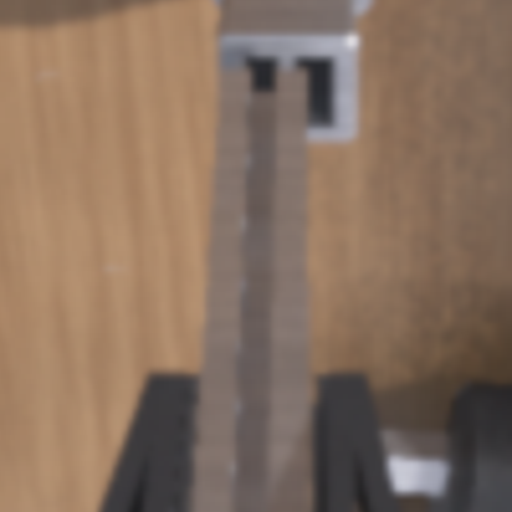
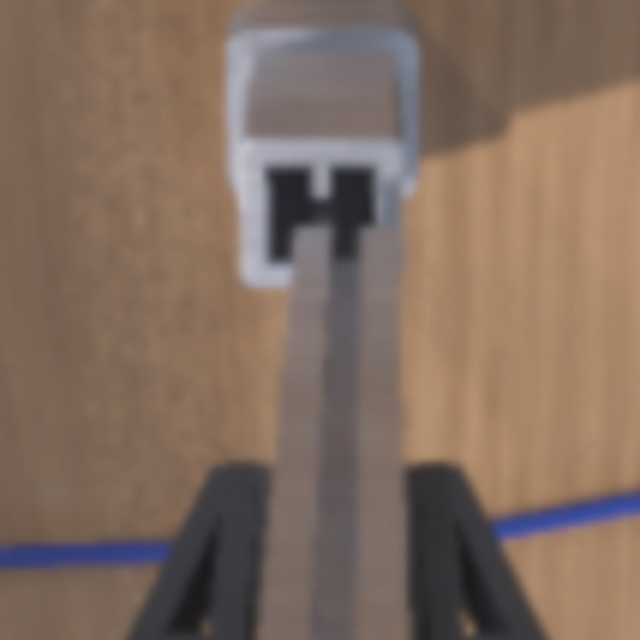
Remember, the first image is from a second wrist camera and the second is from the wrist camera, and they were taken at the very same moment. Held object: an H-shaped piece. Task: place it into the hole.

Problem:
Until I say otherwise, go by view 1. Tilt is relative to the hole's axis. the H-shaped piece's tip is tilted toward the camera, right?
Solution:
yes

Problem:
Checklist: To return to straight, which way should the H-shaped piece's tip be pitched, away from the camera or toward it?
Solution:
The tip should be pitched 2.9° away from the camera.

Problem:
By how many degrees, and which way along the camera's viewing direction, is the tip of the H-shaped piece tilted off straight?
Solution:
2.9° toward the camera

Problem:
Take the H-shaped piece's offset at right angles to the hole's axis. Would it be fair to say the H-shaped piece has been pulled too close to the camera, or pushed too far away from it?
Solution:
pulled

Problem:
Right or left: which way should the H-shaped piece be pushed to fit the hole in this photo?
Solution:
It should be pushed to the right.

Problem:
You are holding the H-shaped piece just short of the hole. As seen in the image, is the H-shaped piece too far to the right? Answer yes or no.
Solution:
No
